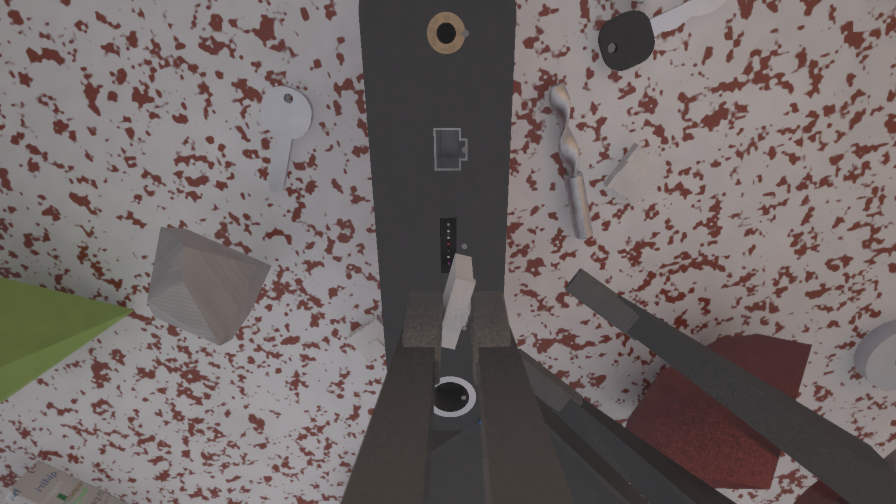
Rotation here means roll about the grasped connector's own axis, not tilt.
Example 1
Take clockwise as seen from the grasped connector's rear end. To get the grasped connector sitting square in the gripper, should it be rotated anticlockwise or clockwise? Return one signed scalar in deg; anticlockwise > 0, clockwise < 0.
15

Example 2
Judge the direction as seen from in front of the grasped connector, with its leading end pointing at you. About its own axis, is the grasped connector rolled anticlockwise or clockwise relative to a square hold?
anticlockwise

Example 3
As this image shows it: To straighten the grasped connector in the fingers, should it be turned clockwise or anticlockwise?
anticlockwise

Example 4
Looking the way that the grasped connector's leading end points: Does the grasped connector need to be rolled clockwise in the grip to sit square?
no
